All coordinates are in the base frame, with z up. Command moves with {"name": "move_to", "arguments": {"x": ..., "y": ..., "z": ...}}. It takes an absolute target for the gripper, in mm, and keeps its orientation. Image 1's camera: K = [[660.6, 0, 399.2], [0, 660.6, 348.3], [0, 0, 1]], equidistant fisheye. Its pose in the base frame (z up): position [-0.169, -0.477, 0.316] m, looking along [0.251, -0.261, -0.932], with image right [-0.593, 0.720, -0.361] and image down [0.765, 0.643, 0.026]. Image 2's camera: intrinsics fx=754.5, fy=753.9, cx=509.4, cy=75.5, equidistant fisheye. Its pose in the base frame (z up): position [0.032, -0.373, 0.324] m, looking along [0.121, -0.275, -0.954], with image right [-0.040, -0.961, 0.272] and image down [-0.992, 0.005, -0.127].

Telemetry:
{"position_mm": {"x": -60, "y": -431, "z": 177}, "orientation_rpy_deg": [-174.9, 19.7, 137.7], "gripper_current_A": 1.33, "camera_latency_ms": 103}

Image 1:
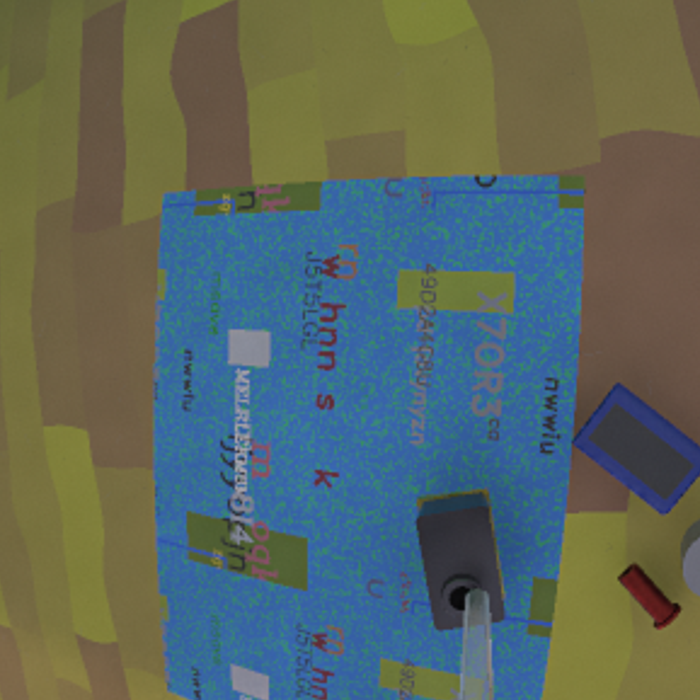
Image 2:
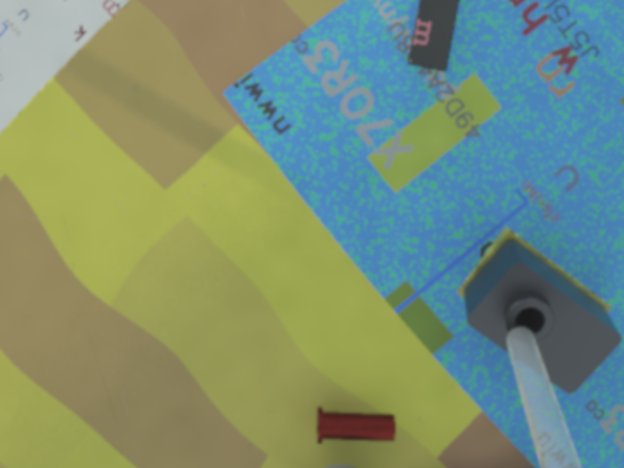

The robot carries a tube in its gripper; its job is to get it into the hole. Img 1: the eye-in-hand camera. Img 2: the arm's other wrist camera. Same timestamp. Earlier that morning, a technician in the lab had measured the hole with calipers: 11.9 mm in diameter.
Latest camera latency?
103 ms
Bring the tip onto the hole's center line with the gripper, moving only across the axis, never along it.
{"name": "move_to", "arguments": {"x": -55, "y": -435, "z": 179}}
